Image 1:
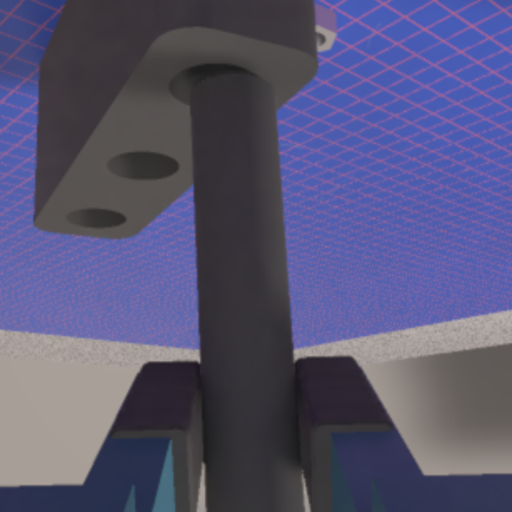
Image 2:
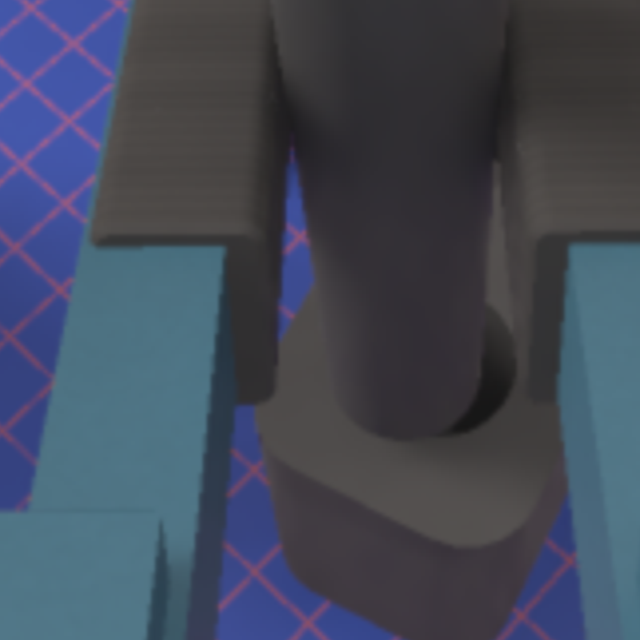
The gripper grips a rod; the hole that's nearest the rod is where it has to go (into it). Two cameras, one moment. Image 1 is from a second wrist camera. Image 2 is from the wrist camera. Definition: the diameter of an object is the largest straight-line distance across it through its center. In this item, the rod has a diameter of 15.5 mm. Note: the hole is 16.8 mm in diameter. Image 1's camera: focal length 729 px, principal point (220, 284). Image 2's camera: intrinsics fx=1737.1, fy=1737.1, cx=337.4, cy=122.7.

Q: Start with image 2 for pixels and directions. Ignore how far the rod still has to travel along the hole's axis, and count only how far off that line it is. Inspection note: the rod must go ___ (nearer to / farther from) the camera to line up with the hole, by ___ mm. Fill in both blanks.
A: Farther from, 2 mm
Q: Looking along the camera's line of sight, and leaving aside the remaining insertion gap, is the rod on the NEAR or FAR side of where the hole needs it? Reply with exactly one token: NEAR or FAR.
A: NEAR
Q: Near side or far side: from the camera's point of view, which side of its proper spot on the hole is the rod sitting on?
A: Near side
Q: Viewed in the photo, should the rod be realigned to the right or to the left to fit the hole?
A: Right
